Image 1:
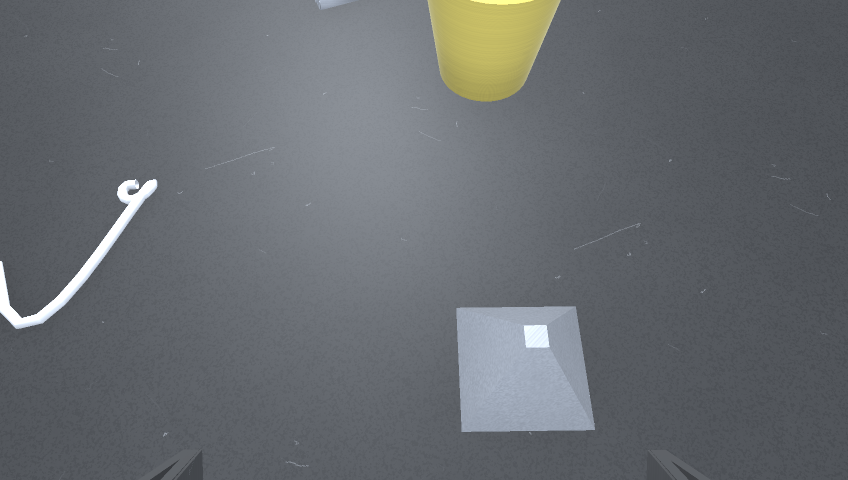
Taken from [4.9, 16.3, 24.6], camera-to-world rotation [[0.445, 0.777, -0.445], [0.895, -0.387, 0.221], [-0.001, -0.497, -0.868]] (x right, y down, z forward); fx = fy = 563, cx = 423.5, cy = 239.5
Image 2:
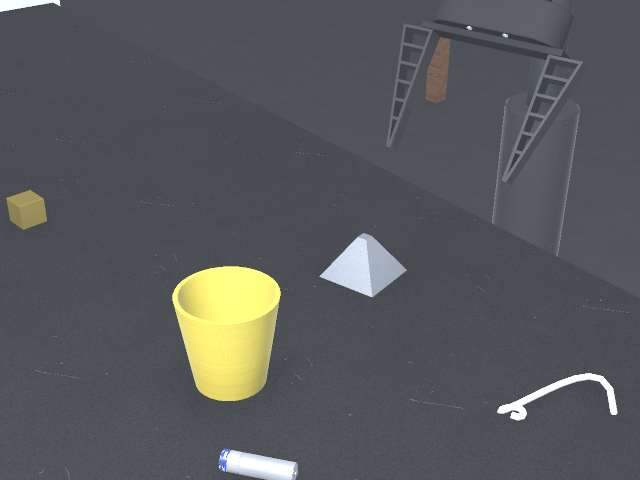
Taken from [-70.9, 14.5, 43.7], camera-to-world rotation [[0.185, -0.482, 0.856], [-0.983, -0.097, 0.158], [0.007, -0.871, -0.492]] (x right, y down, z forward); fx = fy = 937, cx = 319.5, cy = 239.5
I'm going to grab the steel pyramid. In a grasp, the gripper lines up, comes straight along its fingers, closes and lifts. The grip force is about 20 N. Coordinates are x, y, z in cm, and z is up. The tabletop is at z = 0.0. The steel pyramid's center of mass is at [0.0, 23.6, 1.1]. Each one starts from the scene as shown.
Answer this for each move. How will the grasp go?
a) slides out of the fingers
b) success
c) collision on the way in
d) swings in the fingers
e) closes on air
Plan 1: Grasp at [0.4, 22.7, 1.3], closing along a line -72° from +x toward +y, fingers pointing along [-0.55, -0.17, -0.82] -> a
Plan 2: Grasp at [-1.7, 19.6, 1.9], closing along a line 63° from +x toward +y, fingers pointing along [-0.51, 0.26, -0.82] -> c
